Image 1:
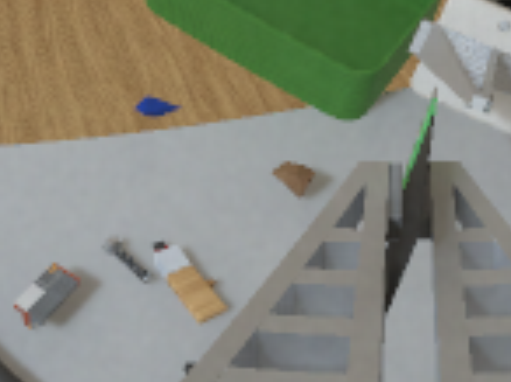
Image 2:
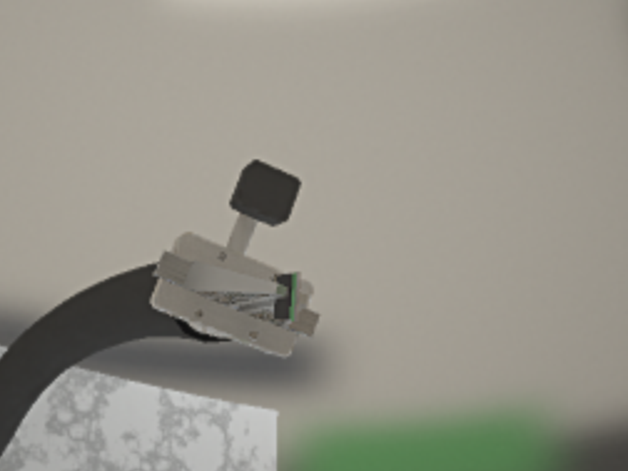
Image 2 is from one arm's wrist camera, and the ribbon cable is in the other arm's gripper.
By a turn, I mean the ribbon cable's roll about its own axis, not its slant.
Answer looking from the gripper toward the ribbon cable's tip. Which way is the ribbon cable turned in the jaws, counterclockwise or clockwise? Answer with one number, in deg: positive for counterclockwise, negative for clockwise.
-17
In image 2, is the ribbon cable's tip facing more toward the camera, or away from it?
toward
